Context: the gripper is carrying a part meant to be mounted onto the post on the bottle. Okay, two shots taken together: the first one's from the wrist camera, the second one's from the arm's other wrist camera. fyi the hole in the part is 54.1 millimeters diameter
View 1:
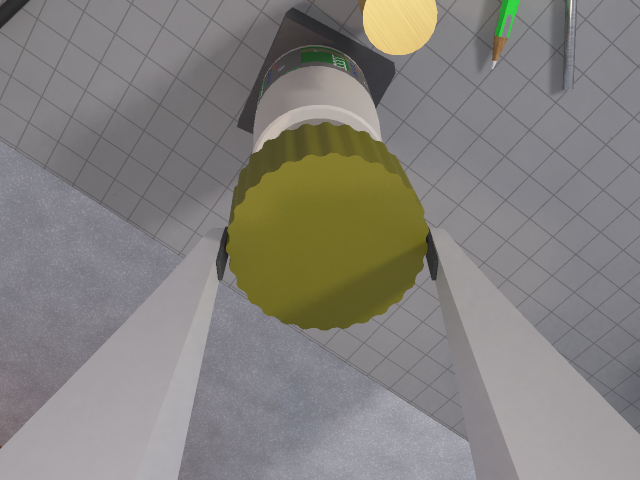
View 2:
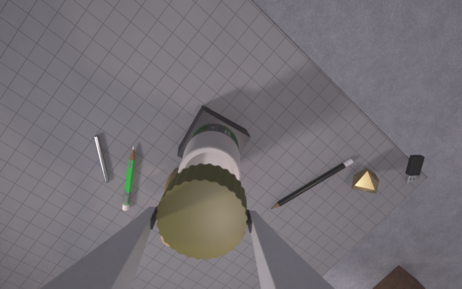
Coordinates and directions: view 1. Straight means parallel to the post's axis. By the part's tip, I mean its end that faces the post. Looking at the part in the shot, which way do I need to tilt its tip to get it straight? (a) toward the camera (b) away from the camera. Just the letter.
a

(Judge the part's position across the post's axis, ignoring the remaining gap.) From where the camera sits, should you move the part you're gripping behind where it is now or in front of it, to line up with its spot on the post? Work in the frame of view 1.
Behind

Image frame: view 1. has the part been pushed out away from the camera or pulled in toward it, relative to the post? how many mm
pulled in toward the camera, 3.6 mm

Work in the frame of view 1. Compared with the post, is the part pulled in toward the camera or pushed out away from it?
Pulled in

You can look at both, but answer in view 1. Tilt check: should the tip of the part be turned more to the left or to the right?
right

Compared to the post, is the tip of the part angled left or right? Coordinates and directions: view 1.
Left.
